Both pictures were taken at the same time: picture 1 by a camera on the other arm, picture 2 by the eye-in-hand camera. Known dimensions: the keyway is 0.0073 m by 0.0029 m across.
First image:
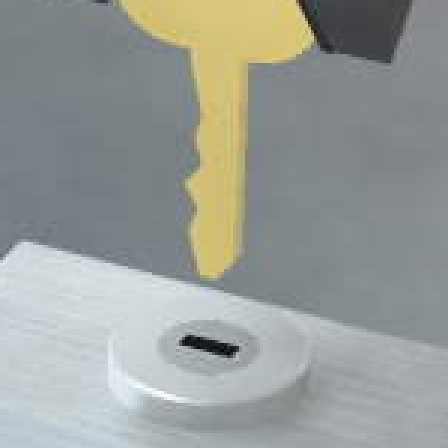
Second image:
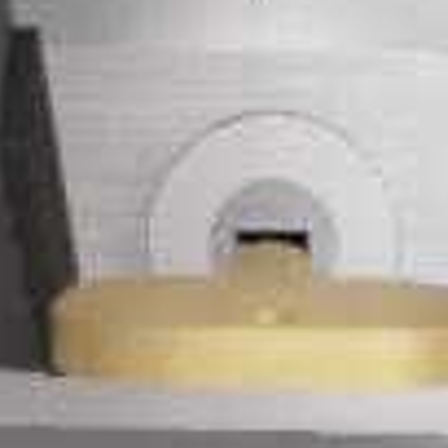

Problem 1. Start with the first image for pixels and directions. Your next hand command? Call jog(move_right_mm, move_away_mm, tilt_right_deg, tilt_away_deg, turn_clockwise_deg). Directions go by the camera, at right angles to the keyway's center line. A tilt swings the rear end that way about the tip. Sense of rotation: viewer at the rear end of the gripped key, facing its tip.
jog(0.0, 0.0, 0, 0, 0)
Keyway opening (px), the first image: (209, 346)
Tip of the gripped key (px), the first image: (211, 273)
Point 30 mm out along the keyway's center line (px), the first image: (216, 134)
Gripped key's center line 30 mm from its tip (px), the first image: (218, 54)
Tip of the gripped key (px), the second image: (272, 256)
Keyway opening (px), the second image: (272, 245)
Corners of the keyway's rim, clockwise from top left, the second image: (235, 229), (310, 230), (309, 260), (235, 259)
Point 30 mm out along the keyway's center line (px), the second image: (272, 280)
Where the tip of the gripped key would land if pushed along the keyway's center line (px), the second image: (272, 245)
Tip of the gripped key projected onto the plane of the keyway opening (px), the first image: (209, 346)
